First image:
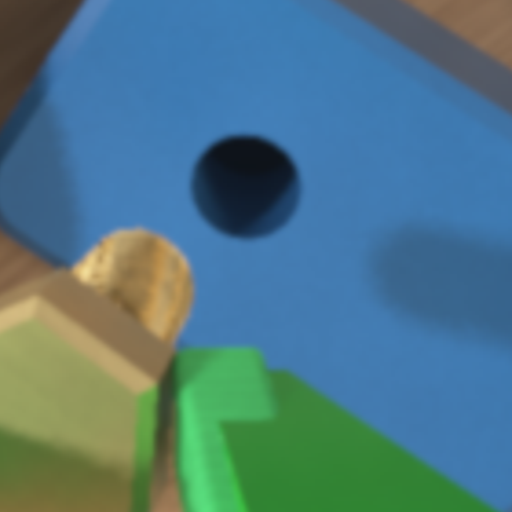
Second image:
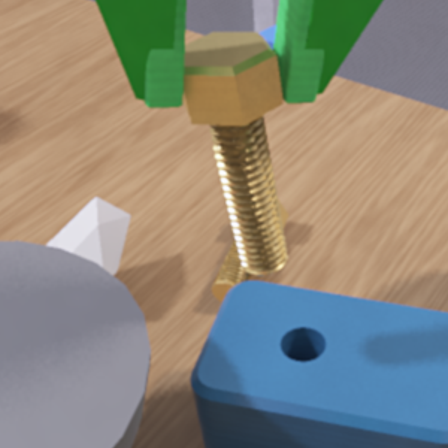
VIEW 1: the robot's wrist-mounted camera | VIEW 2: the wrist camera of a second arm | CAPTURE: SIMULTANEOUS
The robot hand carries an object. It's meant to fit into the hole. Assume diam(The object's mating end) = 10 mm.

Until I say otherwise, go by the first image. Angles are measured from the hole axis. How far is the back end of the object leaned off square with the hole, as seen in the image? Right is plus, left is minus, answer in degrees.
-5°
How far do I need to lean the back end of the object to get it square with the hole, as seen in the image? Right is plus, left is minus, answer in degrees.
5°
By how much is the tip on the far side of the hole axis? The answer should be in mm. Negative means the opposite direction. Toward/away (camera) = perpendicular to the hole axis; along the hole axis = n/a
1.7
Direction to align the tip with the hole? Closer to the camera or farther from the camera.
closer
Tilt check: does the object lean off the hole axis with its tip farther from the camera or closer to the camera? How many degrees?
6 degrees farther
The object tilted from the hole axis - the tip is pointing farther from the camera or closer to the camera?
farther
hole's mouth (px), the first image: x=245, y=187
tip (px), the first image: x=138, y=284
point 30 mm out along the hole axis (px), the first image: x=236, y=287
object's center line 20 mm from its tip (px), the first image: x=95, y=344
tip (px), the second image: x=264, y=261
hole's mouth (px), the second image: x=303, y=344
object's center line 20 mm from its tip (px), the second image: x=247, y=175
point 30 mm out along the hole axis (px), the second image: x=301, y=249
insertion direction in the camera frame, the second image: [-0.03, 0.66, 0.75]
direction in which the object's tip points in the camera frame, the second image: [0.08, 0.71, 0.70]
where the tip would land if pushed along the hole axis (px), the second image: x=270, y=354
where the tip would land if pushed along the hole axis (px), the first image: x=163, y=187
